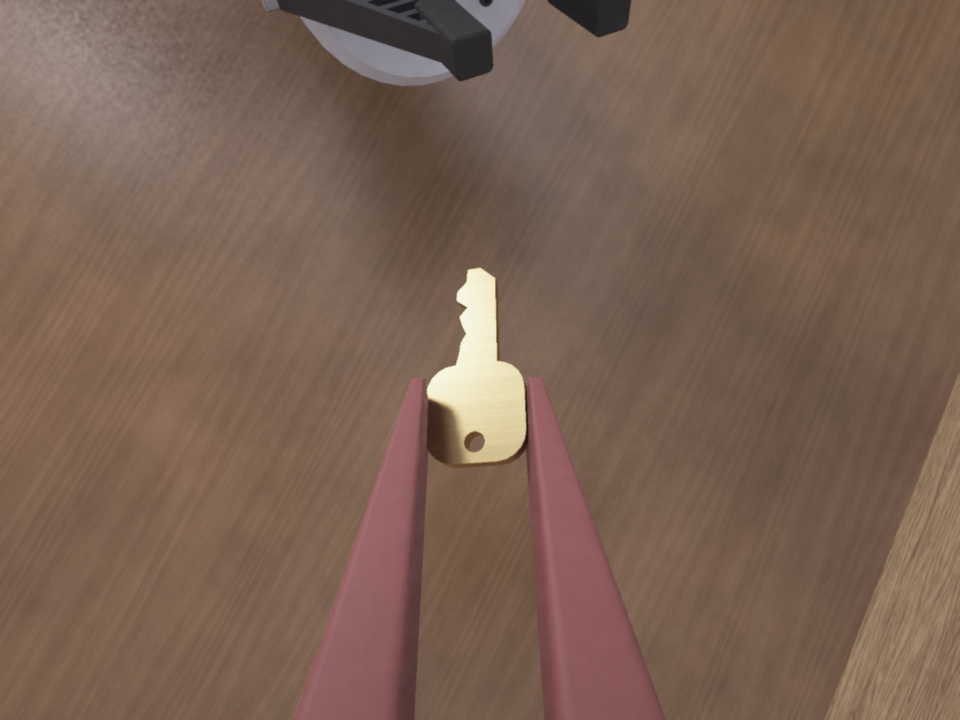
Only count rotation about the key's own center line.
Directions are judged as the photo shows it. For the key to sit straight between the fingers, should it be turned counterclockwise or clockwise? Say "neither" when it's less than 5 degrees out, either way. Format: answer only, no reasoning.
clockwise
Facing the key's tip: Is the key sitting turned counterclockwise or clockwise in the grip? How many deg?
clockwise, 15 degrees
